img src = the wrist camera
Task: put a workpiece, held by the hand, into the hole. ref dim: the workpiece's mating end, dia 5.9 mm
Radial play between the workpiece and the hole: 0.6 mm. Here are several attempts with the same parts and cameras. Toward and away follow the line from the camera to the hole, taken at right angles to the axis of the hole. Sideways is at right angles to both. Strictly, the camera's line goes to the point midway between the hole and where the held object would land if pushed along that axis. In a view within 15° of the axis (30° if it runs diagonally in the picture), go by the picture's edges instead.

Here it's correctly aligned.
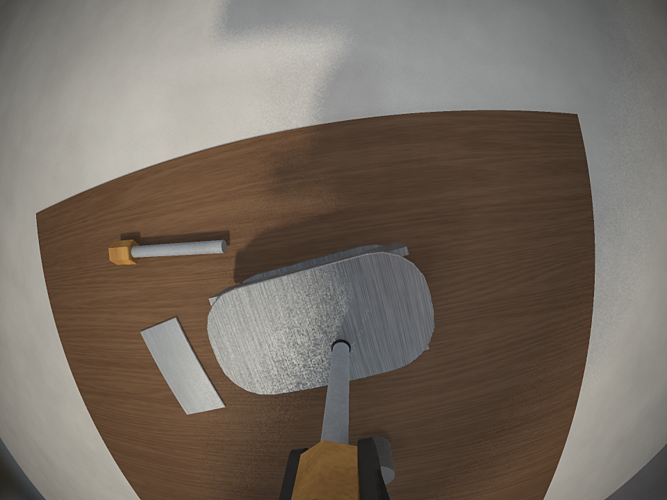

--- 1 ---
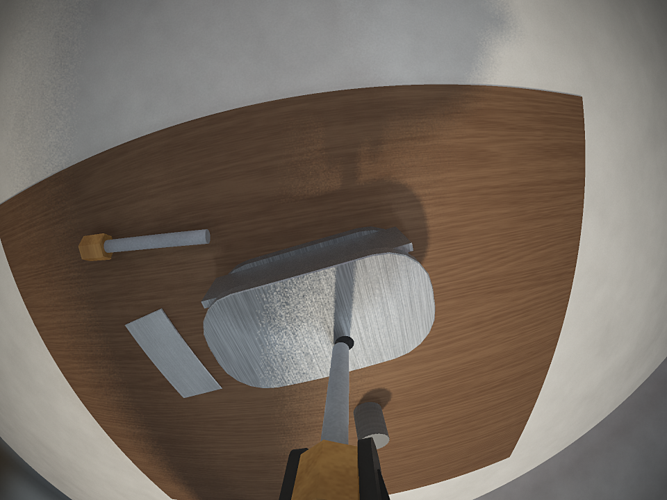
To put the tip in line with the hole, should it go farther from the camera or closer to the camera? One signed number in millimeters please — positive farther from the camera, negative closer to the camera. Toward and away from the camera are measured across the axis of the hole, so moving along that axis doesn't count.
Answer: 0
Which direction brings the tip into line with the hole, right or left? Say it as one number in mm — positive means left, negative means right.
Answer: -2

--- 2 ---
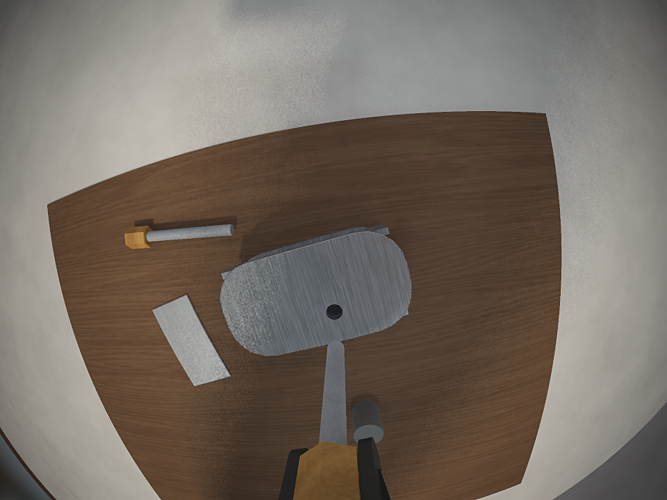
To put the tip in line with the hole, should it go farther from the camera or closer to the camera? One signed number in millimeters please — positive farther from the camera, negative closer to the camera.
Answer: -4
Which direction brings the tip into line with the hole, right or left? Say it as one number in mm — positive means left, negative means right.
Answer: 1

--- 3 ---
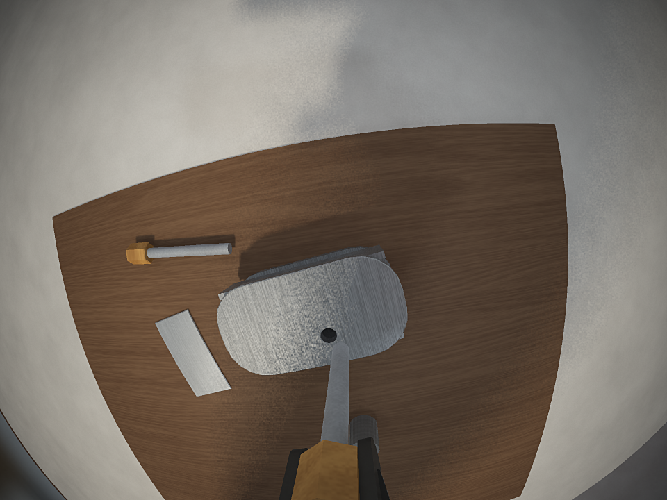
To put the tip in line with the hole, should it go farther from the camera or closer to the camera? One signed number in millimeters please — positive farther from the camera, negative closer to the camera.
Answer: 6
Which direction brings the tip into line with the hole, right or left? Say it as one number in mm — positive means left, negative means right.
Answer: 5

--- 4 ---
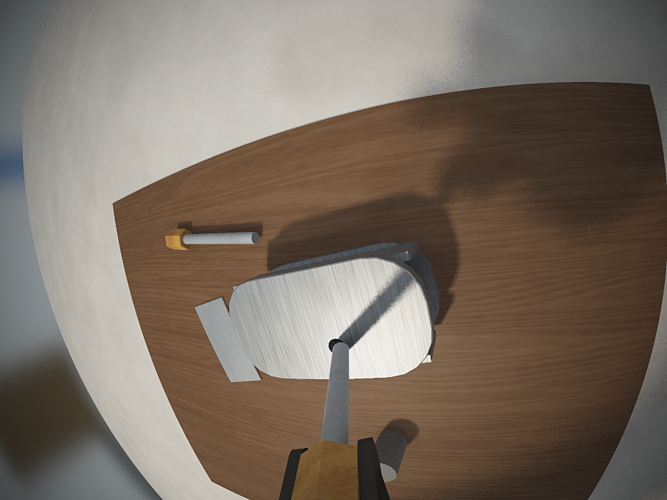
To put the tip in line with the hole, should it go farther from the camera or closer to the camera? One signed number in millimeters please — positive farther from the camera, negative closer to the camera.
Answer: 2
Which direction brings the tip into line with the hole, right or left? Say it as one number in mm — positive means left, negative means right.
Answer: 2

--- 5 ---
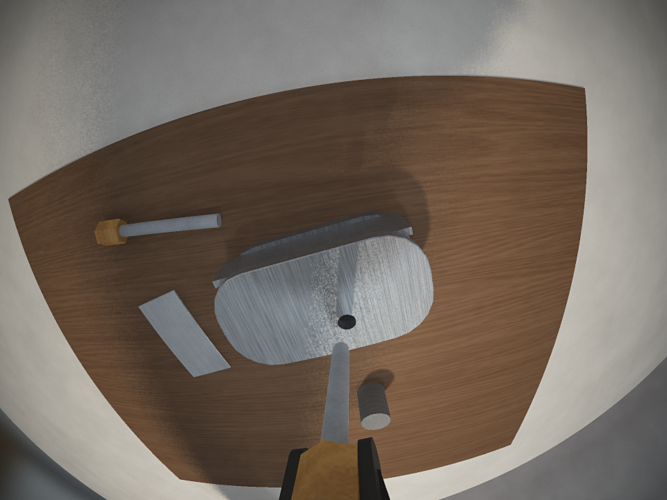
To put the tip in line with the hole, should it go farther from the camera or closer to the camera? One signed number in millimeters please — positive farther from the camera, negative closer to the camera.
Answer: -3
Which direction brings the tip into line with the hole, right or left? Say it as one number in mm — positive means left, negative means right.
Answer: -3

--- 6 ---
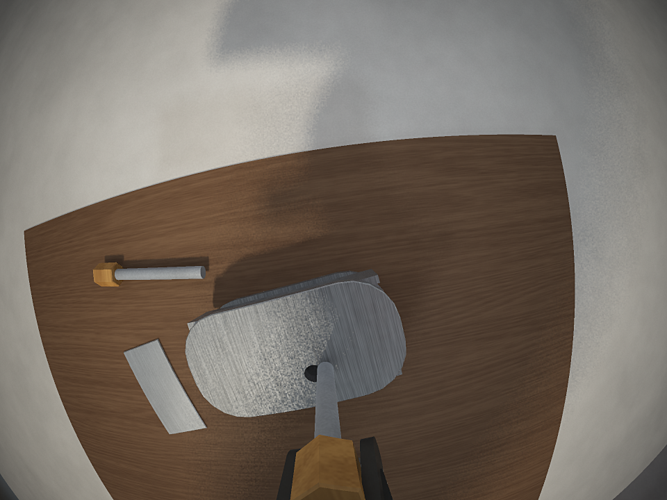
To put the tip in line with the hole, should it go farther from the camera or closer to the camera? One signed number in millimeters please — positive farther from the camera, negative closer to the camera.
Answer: 3
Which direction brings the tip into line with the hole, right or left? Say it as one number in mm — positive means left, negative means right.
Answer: 4

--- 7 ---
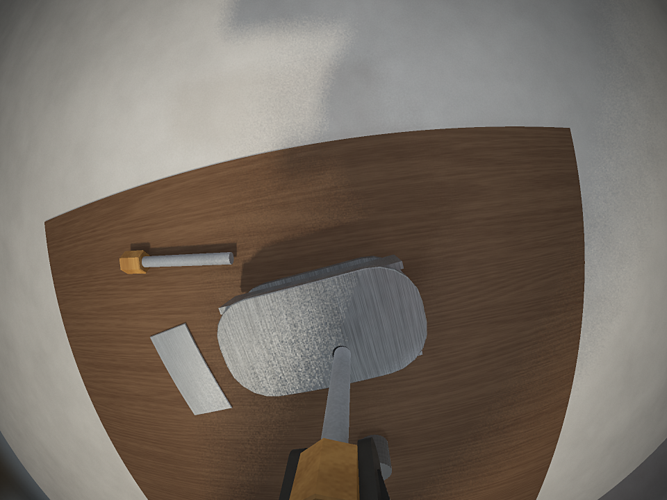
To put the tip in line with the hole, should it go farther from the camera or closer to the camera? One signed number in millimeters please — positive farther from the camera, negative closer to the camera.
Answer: 5
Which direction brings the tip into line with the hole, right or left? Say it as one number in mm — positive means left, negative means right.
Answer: 0
